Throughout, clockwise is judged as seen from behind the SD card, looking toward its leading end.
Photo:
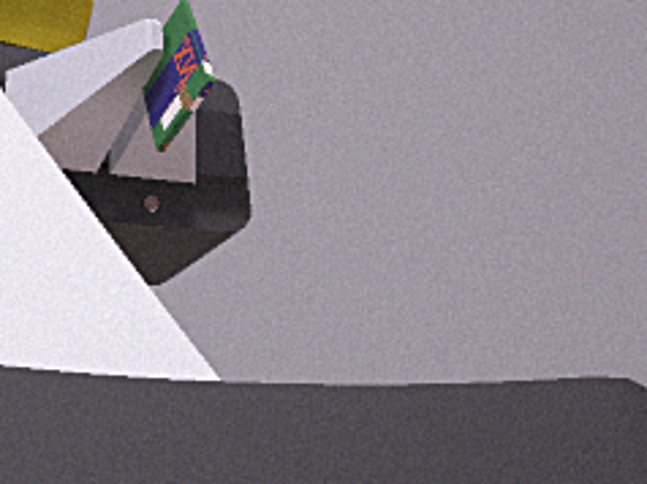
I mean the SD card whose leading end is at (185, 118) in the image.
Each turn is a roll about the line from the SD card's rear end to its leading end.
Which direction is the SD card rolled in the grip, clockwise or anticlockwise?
Anticlockwise
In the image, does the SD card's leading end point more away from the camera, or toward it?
Toward
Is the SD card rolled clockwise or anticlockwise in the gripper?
Anticlockwise
